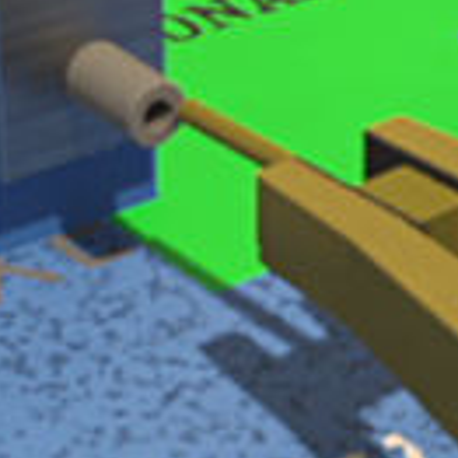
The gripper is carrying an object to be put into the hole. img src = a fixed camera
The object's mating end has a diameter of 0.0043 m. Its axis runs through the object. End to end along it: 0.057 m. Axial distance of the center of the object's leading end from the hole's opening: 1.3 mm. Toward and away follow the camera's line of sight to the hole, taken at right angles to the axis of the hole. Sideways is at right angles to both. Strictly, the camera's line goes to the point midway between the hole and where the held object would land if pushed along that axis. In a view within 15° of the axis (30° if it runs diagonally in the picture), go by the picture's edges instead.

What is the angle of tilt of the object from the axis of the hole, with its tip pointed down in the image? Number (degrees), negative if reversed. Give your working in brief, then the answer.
Tip at (187, 111)
20 mm back along its center line: (268, 155)
If it were straight, that would be at (263, 159)
The difference has a component of 5.8 px up in the image
At about 6.6 px/mm, that's 5.8 / 6.6 = 0.9 mm
Its rear end leans asin(0.9 / 20) = 3° that way, so its tip points down in the image
Answer: 3
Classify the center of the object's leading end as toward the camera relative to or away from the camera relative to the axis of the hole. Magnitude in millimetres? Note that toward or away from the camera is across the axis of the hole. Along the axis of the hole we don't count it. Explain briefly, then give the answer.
Tip at (187, 111), hole at (158, 115)
Gap along the axis ≈ 1.3 mm
Pushed straight in, it lands at (182, 107)
Its miss has a component of 16.5 px away from the camera
Scale that way ≈ 4.65 px/mm
Offset = 16.5 / 4.65 = 3.5 mm
Answer: 3.5 mm away
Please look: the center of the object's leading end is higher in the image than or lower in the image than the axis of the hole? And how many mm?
3.1 mm higher
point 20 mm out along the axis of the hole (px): (233, 164)
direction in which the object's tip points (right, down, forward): [-0.60, -0.29, 0.75]
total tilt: 3°
